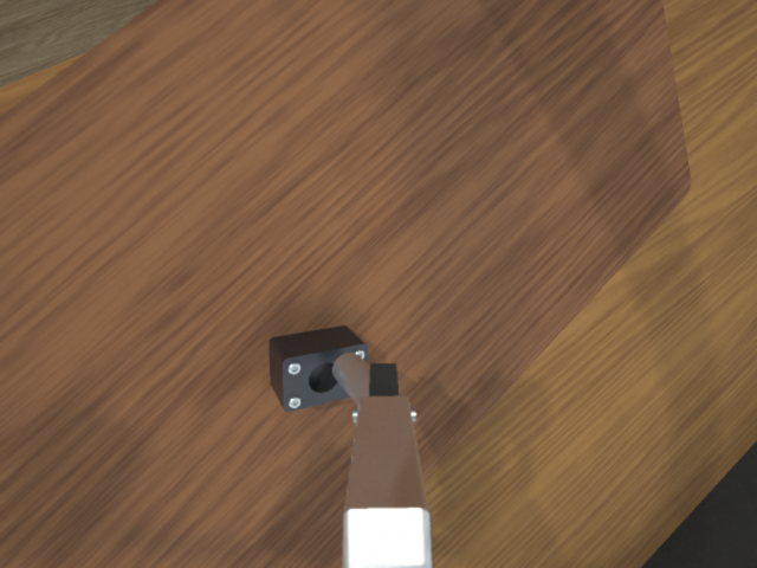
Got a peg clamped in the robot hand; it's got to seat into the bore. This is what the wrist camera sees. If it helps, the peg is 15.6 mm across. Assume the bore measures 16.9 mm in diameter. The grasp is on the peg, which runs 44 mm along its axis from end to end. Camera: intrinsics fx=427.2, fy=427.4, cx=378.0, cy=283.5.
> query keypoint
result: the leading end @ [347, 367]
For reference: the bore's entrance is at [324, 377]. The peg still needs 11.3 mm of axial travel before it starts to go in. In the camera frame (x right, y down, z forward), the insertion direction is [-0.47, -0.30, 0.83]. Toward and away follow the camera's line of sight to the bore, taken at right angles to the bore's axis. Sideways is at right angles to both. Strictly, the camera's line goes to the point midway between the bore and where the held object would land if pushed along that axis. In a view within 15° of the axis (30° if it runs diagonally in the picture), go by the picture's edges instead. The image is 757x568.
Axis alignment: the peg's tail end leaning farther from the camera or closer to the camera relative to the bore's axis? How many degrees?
0°

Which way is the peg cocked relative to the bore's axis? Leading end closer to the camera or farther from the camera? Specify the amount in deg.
0°

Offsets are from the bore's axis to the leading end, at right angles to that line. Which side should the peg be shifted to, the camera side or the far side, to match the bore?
The far side, 4.6 mm.
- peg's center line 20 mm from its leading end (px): [366, 388]
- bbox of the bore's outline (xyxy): [308, 362, 339, 392]
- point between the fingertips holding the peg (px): [384, 401]
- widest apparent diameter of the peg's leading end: 33 px
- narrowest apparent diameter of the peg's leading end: 25 px
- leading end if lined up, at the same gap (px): [333, 389]
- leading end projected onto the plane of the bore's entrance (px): [338, 356]
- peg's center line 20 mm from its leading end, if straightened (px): [365, 388]
